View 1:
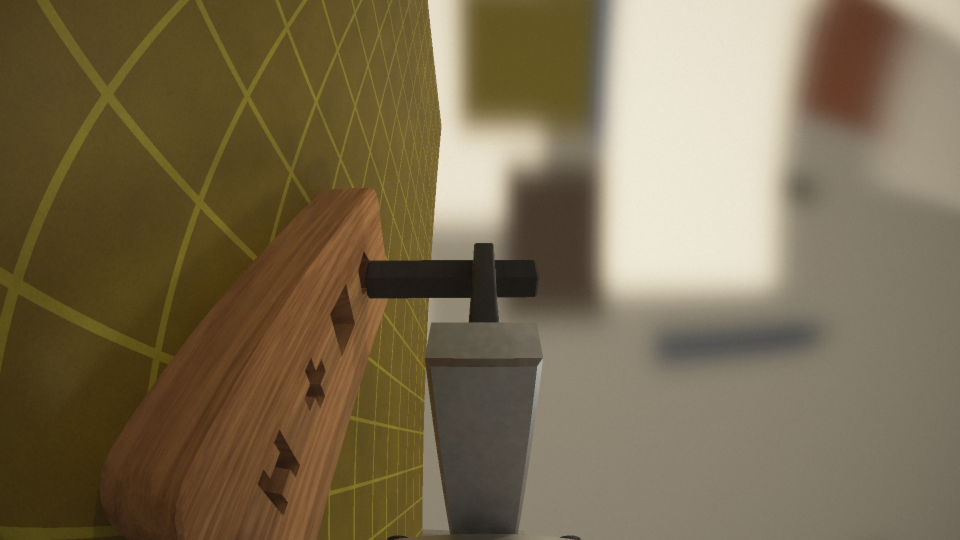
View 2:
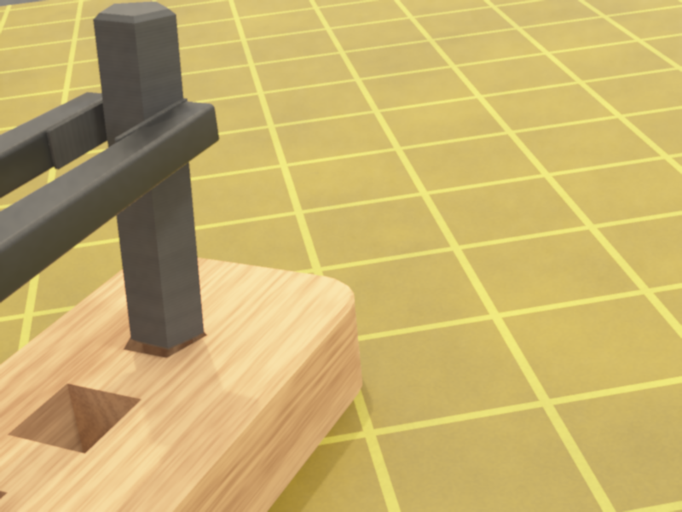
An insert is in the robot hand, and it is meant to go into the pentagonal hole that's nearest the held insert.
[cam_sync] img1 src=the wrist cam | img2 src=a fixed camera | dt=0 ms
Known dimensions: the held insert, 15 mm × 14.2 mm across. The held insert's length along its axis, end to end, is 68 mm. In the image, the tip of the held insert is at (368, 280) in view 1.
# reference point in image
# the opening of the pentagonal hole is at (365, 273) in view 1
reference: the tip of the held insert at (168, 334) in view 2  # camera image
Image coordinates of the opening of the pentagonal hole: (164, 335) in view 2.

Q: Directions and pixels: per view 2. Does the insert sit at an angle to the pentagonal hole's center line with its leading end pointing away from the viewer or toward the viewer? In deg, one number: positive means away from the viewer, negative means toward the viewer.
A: -2
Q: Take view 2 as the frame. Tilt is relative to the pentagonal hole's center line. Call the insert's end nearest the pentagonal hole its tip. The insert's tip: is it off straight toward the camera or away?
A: Toward, by 2°.
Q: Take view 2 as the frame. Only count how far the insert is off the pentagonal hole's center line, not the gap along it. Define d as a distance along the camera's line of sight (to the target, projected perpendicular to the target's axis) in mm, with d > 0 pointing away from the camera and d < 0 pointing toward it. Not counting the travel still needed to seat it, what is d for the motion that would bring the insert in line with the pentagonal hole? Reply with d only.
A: 2
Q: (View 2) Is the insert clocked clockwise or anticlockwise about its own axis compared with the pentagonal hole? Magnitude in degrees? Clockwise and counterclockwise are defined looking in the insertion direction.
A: Clockwise, 2°
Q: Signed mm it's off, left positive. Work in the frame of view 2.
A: -1 mm
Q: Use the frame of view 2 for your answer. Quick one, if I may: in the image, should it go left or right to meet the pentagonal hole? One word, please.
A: left
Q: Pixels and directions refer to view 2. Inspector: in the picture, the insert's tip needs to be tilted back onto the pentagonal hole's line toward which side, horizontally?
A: Right
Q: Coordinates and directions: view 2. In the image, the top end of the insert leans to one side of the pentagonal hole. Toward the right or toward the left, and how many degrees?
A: Toward the right, 4°
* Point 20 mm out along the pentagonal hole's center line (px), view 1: (413, 273)
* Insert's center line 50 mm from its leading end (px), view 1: (492, 279)
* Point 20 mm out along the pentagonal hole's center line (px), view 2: (149, 250)
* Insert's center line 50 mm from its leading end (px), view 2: (143, 101)
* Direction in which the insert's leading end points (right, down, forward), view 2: [0.03, 0.91, 0.41]
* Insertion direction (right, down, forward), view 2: [0.09, 0.89, 0.45]
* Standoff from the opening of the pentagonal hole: 2 mm
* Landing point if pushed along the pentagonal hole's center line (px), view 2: (169, 340)
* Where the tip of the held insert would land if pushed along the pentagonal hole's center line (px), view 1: (364, 280)
